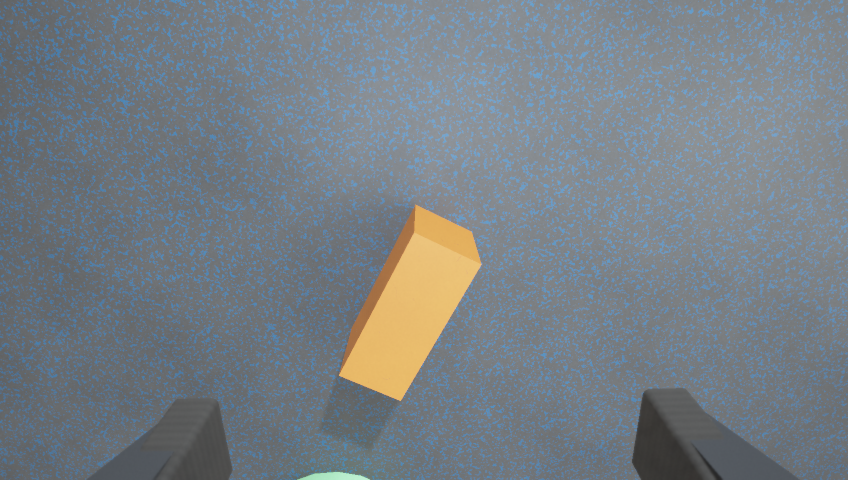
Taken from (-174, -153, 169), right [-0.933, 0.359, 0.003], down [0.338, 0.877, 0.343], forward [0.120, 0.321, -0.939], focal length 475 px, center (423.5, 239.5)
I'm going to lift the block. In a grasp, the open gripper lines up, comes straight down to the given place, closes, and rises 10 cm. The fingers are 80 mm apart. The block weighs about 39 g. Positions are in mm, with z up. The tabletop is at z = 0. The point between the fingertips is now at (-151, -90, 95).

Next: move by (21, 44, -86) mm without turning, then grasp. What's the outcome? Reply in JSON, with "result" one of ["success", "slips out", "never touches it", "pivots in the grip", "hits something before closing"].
{"result": "slips out"}
